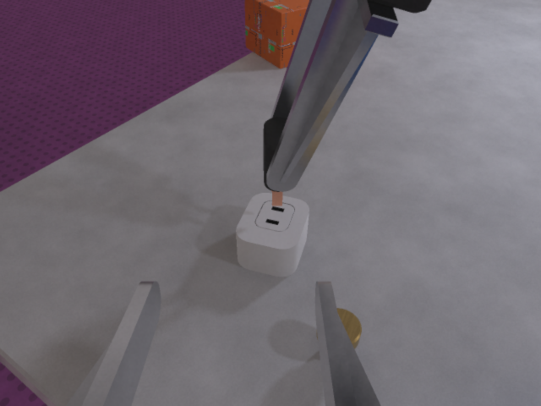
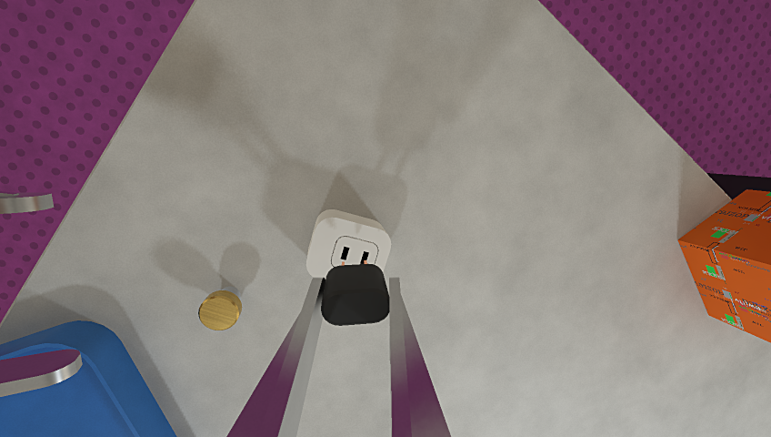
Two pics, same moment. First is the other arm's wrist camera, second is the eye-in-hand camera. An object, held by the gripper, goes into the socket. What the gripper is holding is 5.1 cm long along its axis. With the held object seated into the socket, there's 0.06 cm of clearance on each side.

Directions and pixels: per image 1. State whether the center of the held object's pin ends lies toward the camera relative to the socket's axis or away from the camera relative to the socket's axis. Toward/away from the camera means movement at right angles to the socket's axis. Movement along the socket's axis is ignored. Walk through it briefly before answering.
Image 1: tip at (276, 198), socket at (275, 215)
Image 2: tip at (354, 265), socket at (354, 255)
Let g be the gap along the axis, d the offset away from image 1's camera, and s the offset to the right in image 1
s ≈ 0.6 mm
In image 1 it looks 10.8 mm out along the axis: 0.73 g + 0.68 d = 10.8
In image 2 it looks -1.7 mm across the axis (right is positive): 0.97 d - 0.26 s = -1.7
Solving: g = 16.3 mm, d = -1.6 mm
Final answer: toward
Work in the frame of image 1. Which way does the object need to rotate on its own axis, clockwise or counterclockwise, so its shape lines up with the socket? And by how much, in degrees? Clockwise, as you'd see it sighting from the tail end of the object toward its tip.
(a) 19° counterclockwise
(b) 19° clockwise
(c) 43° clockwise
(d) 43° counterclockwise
b
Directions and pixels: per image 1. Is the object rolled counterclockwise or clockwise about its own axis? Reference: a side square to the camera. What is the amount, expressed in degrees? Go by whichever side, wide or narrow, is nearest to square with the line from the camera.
counterclockwise, 4°
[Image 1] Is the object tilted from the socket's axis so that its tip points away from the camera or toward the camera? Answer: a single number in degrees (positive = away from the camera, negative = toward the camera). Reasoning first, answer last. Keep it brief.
If it were straight, the object would be seen about 49° from end-on
It's seen about 45° from end-on
Its tail end leans 49 - 45 = 4° toward the camera, so its tip points away from the camera
Final answer: +4
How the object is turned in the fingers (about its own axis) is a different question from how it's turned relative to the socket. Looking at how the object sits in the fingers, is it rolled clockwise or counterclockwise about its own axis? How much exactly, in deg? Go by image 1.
counterclockwise, 1°
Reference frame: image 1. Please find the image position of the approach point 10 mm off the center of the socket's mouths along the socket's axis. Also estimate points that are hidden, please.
(275, 204)
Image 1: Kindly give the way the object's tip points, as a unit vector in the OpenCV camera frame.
[-0.02, 0.70, 0.71]
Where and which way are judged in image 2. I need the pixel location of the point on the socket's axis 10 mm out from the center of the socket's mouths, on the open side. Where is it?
(356, 261)
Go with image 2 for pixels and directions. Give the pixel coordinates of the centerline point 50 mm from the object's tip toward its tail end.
(356, 307)
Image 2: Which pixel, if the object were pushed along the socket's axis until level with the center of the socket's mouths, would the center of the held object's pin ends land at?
(352, 256)
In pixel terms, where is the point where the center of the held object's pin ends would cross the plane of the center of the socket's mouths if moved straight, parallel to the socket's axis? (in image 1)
(276, 217)
